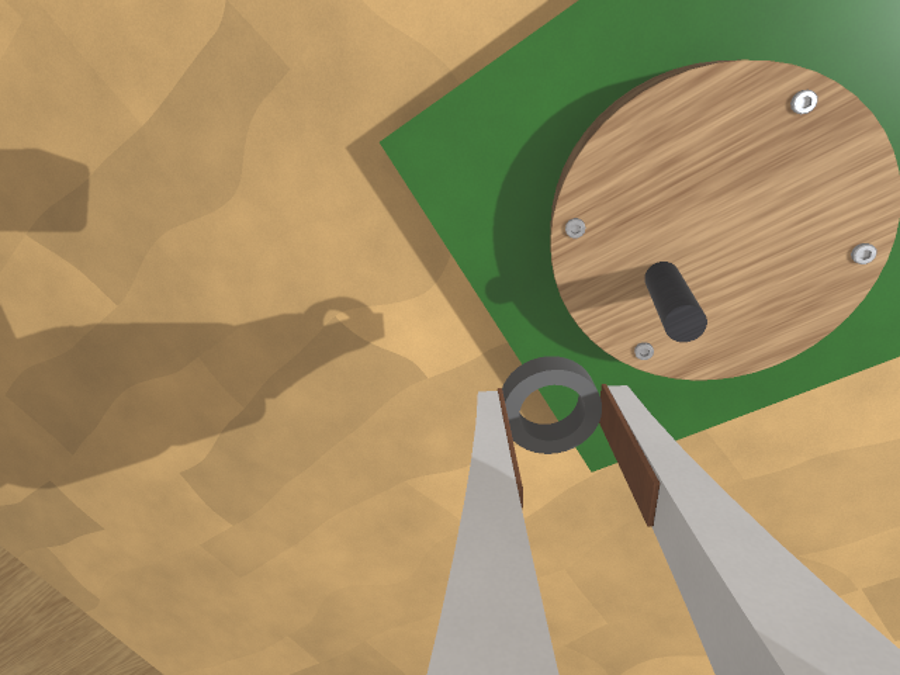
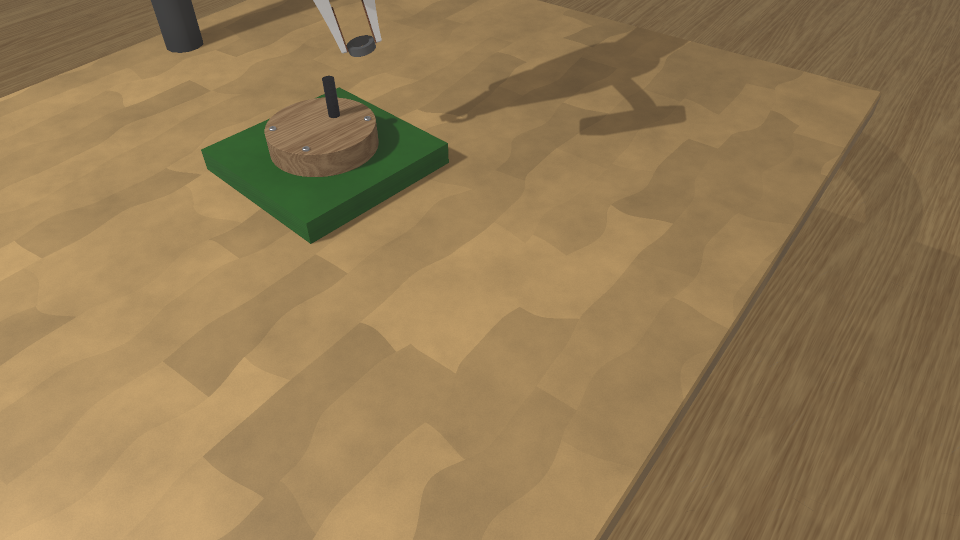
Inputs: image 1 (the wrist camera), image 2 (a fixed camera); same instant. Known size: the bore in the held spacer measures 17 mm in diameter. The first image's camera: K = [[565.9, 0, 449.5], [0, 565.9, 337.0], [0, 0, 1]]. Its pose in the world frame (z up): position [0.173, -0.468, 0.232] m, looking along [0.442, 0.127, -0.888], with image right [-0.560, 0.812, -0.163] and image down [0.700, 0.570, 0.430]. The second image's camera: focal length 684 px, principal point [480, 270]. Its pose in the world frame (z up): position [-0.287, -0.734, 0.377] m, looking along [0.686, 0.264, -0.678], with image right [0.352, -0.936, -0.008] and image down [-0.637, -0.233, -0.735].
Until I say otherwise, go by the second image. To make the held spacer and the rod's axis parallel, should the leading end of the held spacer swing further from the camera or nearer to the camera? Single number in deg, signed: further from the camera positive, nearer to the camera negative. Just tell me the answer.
-0.8
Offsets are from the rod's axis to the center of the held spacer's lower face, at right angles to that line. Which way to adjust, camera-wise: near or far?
Near.
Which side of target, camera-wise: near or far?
Far.
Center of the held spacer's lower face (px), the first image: [547, 397]
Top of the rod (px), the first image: [685, 324]
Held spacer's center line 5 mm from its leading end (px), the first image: [550, 407]
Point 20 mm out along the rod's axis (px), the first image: [702, 358]
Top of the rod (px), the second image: [328, 78]
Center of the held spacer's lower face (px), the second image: [362, 49]
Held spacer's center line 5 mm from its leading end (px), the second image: [361, 44]
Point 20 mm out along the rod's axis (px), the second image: [324, 57]
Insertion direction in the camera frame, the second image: [0.01, 0.74, 0.68]
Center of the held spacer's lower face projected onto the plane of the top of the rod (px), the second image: [364, 65]
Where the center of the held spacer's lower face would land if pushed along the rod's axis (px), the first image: [547, 370]
